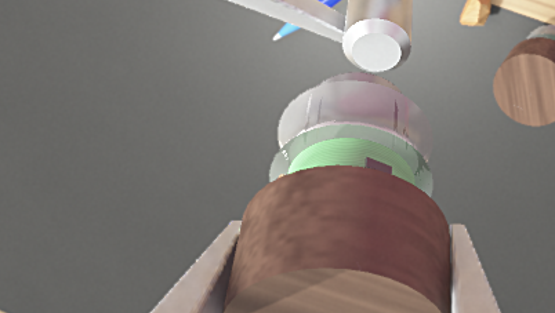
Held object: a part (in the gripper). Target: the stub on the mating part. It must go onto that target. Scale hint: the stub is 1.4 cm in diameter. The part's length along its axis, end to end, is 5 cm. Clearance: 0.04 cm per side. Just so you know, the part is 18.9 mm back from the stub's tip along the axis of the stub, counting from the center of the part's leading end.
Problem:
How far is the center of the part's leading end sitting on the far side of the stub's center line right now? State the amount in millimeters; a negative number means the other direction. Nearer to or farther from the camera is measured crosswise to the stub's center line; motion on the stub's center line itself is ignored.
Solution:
-1

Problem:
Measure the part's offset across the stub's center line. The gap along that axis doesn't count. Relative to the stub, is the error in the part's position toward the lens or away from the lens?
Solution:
Toward the lens

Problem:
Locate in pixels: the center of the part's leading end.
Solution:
[358, 110]

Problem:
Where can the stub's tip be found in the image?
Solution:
[376, 52]

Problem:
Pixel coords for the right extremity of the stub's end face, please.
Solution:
[400, 54]

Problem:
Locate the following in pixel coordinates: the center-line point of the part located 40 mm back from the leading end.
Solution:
[341, 283]

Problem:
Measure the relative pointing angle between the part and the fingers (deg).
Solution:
24°

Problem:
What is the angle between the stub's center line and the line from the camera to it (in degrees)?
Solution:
39°

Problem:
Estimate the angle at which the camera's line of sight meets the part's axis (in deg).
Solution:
42°

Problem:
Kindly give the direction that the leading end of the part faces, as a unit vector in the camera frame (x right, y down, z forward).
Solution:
[0.01, -0.68, 0.73]

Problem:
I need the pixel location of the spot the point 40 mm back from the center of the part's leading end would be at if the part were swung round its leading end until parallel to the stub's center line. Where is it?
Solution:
[341, 284]

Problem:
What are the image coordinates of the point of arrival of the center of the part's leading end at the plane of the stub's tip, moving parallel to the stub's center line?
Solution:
[364, 47]
